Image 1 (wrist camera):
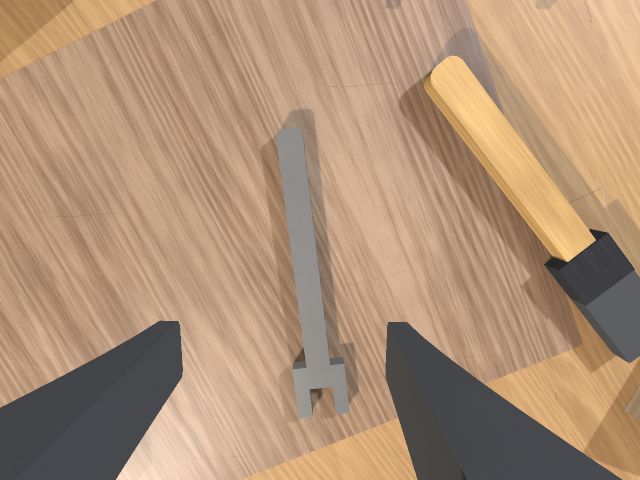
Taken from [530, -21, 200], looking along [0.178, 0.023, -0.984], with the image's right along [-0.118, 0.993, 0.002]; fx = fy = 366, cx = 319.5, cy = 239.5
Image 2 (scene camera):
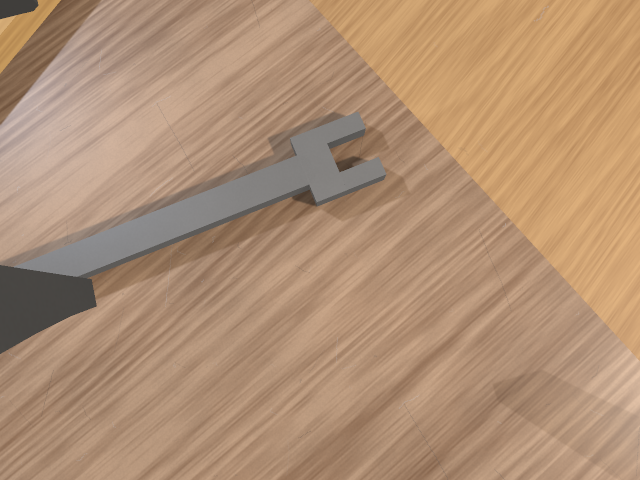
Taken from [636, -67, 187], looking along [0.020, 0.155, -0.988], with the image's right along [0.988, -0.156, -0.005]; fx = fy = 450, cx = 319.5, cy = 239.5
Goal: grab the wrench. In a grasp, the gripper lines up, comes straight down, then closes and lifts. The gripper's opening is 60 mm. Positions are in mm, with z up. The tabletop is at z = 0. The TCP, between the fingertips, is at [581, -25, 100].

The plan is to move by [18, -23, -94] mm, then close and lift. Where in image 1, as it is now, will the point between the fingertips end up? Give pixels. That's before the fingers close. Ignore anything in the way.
[255, 294]

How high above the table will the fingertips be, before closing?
5 mm

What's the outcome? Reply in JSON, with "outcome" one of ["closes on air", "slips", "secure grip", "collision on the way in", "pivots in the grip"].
{"outcome": "collision on the way in"}

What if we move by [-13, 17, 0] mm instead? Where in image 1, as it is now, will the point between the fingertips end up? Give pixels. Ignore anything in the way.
[348, 312]

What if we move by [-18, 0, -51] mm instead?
[299, 250]

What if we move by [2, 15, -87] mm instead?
[328, 277]

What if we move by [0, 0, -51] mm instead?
[295, 292]

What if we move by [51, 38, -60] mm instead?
[364, 395]

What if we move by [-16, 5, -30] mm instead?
[309, 269]

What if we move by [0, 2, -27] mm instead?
[295, 314]

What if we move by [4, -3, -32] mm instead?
[282, 316]
